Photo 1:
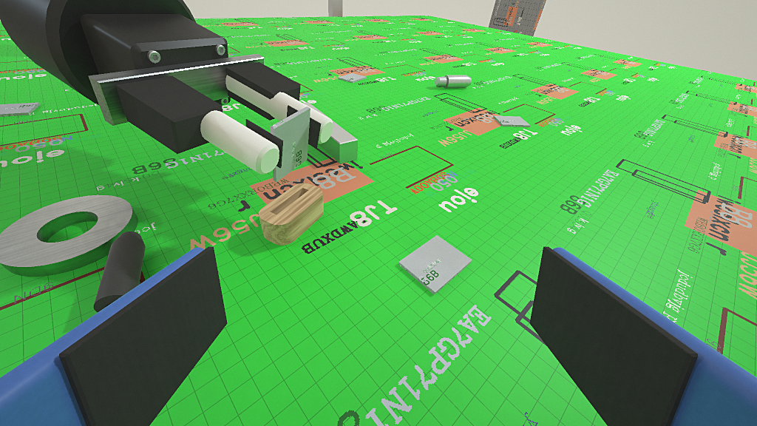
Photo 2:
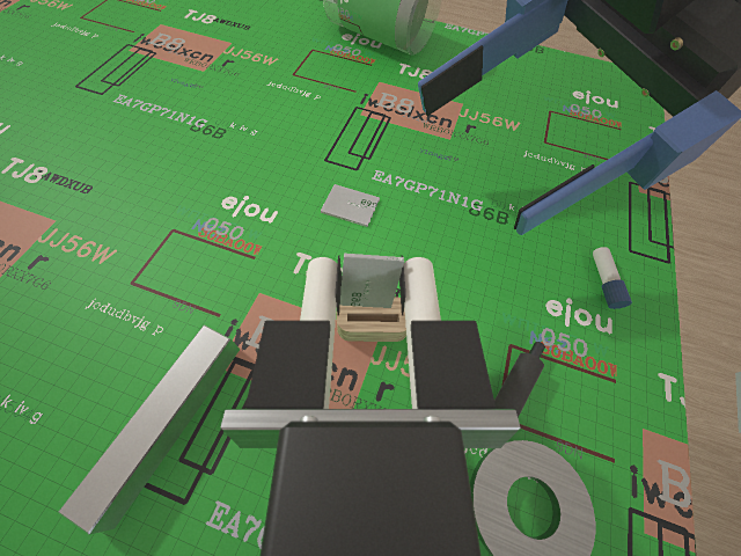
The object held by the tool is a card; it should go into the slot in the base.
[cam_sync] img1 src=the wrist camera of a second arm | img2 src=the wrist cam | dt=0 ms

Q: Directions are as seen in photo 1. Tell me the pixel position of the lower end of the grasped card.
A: x=291, y=169

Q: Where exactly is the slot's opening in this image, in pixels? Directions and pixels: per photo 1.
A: x=290, y=200

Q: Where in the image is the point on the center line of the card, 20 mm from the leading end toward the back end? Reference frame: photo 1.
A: x=291, y=138

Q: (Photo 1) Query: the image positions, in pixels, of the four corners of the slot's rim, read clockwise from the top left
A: x=269, y=211, x=302, y=187, x=308, y=190, x=276, y=214

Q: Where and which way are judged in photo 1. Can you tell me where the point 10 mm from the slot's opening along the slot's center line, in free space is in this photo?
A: x=288, y=185

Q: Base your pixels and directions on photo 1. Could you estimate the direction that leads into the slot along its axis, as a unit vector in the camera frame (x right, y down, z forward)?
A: [-0.08, 0.76, 0.64]

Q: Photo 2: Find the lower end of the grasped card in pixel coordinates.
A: x=365, y=305

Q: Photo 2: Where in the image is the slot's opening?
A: x=373, y=317

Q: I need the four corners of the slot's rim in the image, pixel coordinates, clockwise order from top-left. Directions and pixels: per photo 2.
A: x=347, y=313, x=398, y=313, x=399, y=322, x=347, y=321

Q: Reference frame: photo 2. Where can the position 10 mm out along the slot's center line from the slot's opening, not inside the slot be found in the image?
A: x=374, y=309

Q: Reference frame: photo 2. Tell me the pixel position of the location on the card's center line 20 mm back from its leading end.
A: x=370, y=276

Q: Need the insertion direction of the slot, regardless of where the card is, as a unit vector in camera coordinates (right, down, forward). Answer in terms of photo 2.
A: [-0.05, 0.48, 0.88]

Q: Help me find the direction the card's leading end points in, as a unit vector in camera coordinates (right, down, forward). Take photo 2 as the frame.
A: [-0.12, 0.65, 0.75]

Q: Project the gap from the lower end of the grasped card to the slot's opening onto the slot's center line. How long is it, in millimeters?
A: 17.2 mm

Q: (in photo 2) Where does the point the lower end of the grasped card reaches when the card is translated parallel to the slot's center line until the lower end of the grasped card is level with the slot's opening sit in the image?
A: x=364, y=319

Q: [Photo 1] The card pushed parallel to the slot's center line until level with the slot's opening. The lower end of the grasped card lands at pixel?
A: x=294, y=195

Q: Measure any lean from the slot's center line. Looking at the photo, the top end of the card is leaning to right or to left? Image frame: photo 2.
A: right

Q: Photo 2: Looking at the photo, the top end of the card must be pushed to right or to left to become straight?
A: left

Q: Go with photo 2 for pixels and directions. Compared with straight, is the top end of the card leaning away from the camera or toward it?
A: Away

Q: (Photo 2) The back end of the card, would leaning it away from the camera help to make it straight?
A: No

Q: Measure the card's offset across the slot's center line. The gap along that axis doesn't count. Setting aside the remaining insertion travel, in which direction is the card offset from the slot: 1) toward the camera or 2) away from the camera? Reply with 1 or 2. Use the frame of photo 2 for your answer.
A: 1

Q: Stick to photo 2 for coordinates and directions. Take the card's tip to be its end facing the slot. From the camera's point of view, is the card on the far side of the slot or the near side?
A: The near side

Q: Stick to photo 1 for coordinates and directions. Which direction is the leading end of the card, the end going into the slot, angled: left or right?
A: left
